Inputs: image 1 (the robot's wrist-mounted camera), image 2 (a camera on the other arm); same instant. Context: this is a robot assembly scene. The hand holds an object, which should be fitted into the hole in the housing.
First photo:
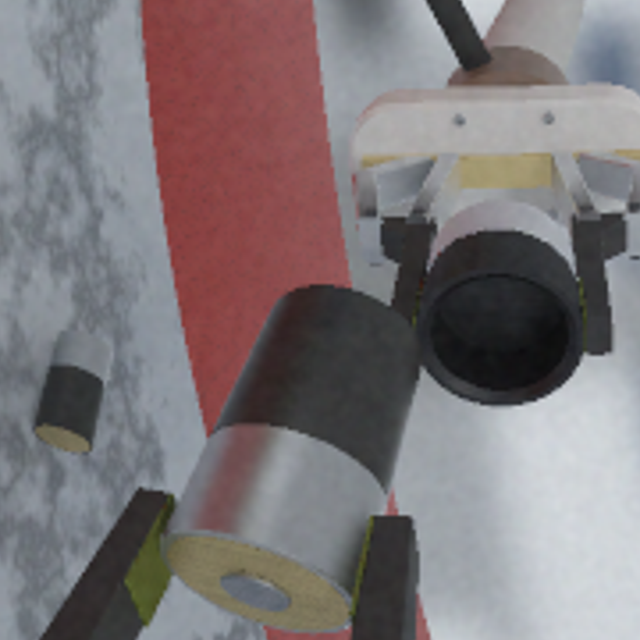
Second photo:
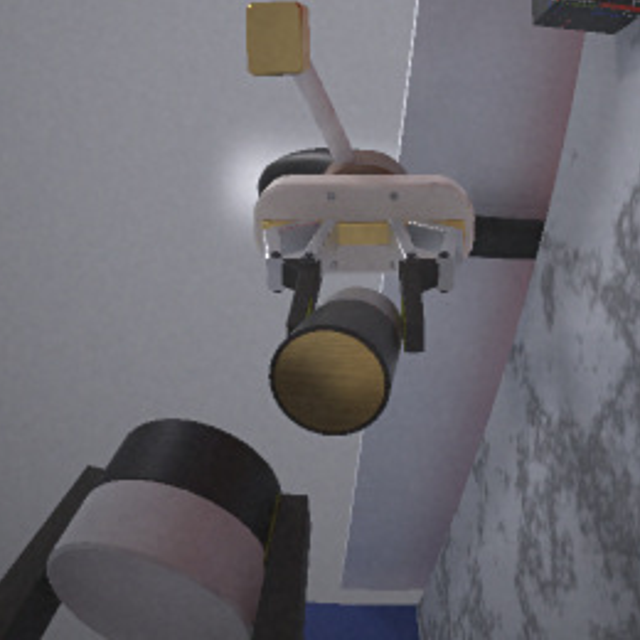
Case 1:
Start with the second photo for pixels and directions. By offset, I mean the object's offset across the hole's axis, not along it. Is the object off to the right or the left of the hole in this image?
The right
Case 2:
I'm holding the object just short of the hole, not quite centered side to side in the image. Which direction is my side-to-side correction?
Leftward.
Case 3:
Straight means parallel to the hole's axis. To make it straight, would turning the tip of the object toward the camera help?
No
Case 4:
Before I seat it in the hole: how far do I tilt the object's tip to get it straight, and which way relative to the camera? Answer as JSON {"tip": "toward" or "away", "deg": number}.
{"tip": "away", "deg": 11}
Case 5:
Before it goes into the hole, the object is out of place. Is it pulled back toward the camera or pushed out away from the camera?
Pulled back
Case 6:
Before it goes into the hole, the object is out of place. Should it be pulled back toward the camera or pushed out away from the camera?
Pushed out
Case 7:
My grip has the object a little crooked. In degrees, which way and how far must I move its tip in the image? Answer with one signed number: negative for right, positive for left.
-9°
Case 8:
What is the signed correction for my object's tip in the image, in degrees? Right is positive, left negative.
9°
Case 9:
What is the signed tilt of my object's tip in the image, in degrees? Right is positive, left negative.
-9°
